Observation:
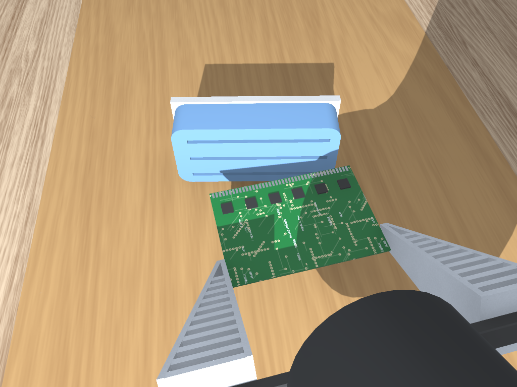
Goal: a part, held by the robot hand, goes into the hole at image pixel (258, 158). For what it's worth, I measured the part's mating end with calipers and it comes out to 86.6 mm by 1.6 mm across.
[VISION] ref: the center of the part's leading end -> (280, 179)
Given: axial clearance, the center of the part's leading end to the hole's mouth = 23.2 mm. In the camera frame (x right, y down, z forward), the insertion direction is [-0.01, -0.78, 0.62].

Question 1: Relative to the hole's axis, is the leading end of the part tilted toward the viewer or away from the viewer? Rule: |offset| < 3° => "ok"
ok
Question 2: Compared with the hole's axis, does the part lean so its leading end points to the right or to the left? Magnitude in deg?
left, 13°
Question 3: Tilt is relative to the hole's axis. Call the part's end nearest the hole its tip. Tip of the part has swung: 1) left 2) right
1
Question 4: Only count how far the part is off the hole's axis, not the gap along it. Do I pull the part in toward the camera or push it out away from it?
Push it out away from the camera, 5.3 mm.
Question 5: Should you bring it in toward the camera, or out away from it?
Out away from it
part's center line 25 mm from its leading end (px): (292, 213)
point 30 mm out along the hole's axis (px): (259, 195)
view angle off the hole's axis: 47°
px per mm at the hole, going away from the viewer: 1.1
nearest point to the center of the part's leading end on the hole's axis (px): (259, 186)
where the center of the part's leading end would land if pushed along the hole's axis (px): (279, 151)
